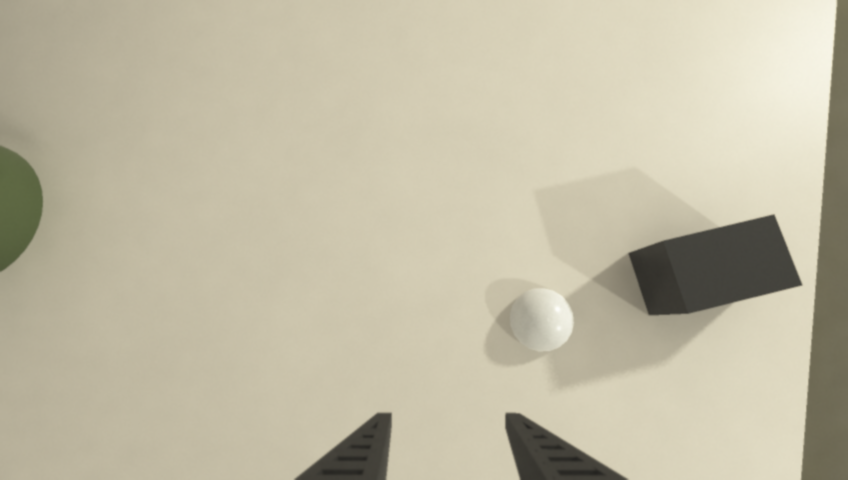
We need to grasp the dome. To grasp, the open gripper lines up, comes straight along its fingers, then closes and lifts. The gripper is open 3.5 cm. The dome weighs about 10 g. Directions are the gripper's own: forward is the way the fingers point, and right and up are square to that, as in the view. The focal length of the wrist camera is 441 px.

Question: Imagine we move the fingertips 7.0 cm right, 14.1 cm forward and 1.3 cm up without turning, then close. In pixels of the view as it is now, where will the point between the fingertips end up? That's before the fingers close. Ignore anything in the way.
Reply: [546, 293]

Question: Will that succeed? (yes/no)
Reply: no
